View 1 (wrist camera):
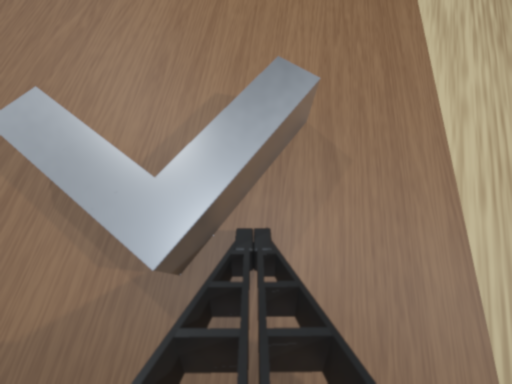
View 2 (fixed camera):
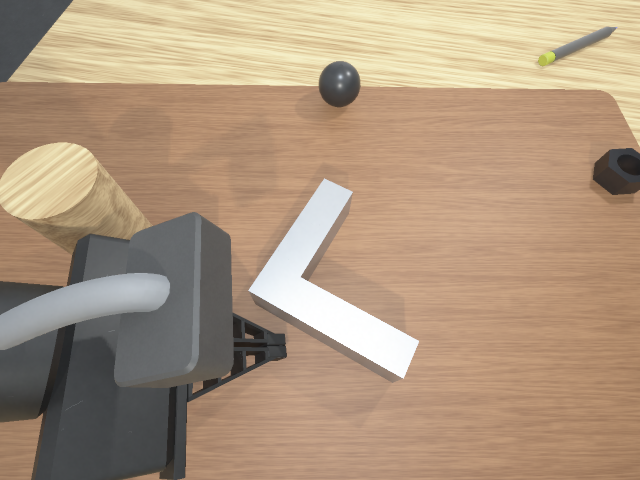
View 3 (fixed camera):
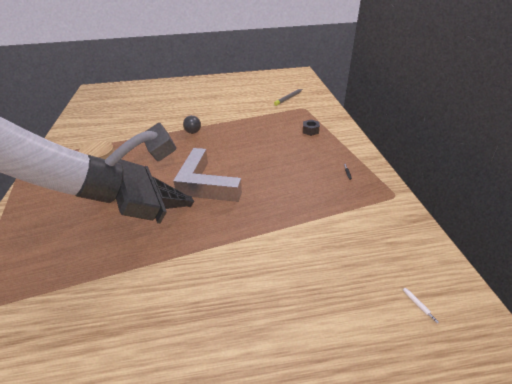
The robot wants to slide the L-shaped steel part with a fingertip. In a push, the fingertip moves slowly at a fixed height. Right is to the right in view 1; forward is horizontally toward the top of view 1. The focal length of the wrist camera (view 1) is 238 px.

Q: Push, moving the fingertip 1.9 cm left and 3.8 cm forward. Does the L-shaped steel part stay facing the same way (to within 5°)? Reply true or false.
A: false
